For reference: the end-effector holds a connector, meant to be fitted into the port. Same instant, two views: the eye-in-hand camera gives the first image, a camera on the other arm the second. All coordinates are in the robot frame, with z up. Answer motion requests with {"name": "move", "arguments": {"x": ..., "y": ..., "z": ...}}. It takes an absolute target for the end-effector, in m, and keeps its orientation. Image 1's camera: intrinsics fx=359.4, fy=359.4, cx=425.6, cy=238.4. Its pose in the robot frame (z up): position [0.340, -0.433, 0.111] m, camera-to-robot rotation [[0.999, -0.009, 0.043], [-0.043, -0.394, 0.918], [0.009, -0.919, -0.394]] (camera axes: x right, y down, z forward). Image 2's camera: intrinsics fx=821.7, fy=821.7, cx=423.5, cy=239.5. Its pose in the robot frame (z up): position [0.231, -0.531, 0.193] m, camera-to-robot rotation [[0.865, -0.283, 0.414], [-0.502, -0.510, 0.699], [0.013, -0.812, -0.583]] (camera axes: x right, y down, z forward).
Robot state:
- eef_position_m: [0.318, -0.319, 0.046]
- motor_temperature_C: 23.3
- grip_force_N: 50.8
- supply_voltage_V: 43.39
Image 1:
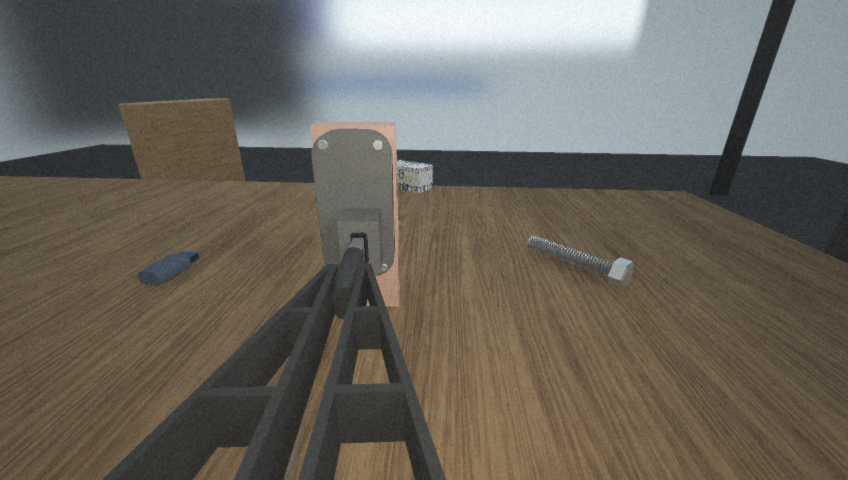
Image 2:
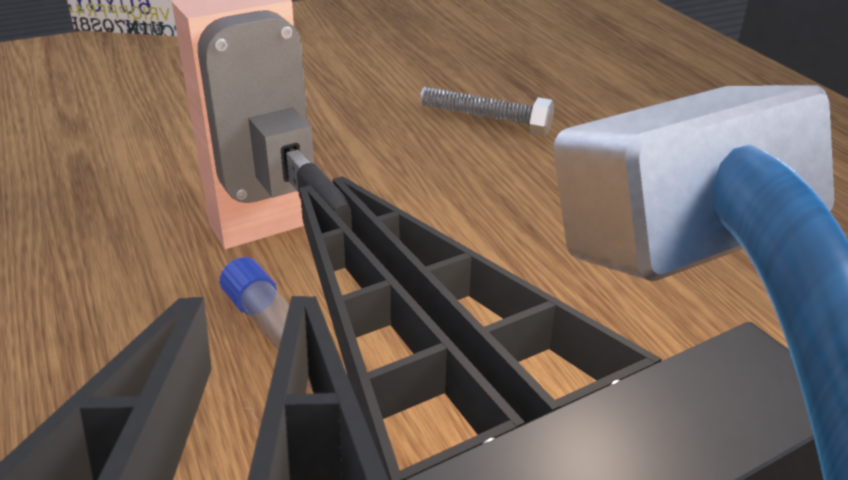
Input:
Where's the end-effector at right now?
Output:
[0.318, -0.319, 0.046]
